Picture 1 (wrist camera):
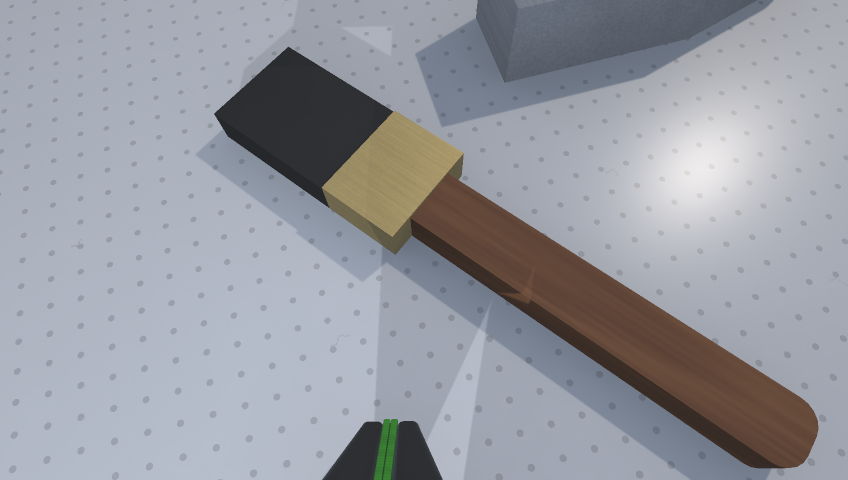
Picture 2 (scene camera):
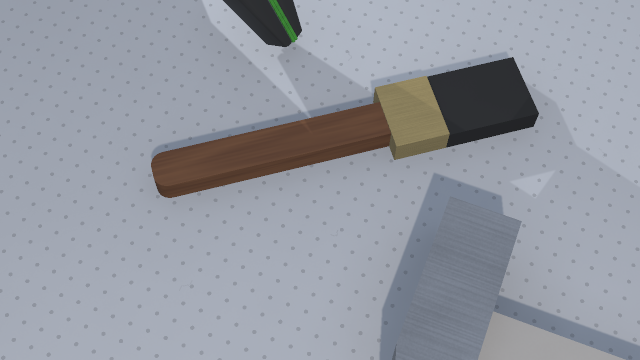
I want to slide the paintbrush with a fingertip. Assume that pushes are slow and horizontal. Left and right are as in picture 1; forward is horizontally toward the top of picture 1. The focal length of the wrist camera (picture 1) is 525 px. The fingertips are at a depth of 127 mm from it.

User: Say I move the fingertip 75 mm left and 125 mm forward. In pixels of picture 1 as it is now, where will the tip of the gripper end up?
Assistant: [181, 55]

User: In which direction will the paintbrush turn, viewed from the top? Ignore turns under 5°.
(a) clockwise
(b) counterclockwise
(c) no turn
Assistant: c

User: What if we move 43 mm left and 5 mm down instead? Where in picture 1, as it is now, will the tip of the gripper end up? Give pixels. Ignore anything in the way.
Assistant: [224, 450]
